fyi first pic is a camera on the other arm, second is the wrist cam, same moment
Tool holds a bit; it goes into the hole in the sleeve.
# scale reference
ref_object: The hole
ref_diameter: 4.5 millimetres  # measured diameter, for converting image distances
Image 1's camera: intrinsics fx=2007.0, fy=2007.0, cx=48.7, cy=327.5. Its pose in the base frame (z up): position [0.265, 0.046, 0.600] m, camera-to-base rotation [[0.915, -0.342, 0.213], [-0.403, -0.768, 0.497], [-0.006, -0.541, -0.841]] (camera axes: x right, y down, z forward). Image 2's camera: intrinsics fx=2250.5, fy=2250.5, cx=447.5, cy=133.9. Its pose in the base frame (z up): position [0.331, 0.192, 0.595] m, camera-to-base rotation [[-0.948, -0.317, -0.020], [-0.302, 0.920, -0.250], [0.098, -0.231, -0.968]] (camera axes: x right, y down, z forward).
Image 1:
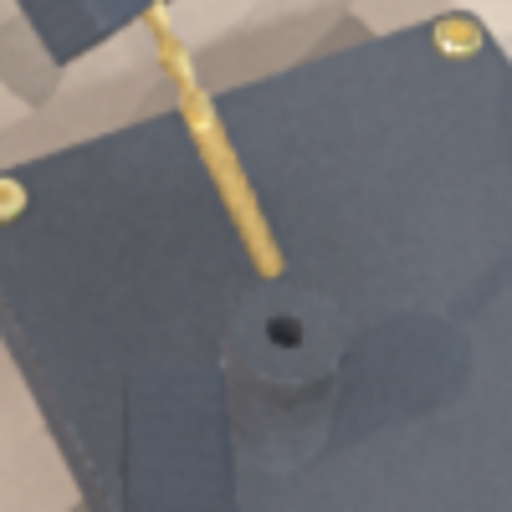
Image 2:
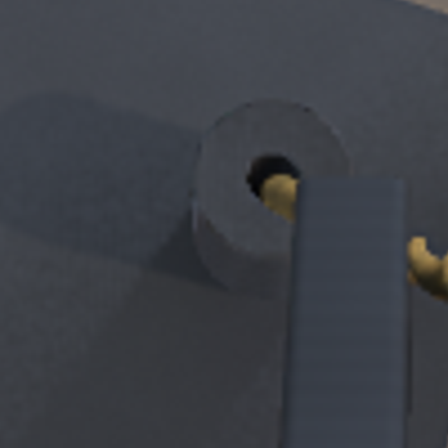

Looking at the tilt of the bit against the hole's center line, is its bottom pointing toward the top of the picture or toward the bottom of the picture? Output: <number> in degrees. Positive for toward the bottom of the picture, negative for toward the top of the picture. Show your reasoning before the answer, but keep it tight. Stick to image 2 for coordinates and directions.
Bottom at [279, 193]
30 mm back along its center line: [375, 240]
If it were straight, that would be at [290, 104]
The difference has a component of 127.5 px toward the bottom of the picture
At about 13.96 px/mm, that's 127.5 / 13.96 = 9.1 mm
Its top leans asin(9.1 / 30) = 18° that way, so its bottom points toward the top of the picture
Final answer: -18
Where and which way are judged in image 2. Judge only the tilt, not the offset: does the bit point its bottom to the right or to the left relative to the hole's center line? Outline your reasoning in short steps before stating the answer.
Bottom at [279, 193]
30 mm back along its center line: [375, 240]
If it were straight, that would be at [290, 104]
The difference has a component of 88.5 px to the right
At about 14.3 px/mm, that's 88.5 / 14.3 = 6.2 mm
Its top leans asin(6.2 / 30) = 12° that way, so its bottom points to the left
Final answer: left
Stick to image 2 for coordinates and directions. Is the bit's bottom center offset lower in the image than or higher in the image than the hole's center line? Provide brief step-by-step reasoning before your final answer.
Bottom at [279, 193], hole at [272, 177]
Gap along the axis ≈ 9.4 mm
Pushed straight in, it lands at [276, 215]
Its miss has a component of 37.8 px toward the bottom of the picture
Scale that way ≈ 11.26 px/mm
Offset = 37.8 / 11.26 = 3.4 mm
Final answer: lower
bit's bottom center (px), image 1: [271, 268]
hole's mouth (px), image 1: [286, 330]
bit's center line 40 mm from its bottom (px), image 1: [157, 24]
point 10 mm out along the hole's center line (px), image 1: [295, 282]
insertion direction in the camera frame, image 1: [0.01, 0.54, 0.84]
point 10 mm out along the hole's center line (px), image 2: [275, 152]
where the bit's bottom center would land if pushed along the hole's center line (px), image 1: [264, 313]
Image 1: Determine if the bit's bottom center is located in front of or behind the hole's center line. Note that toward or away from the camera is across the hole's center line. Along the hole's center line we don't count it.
behind
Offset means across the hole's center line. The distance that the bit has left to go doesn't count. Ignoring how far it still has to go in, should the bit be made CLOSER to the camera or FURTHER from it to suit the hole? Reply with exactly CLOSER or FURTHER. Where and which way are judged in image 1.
CLOSER
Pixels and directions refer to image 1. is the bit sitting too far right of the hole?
no
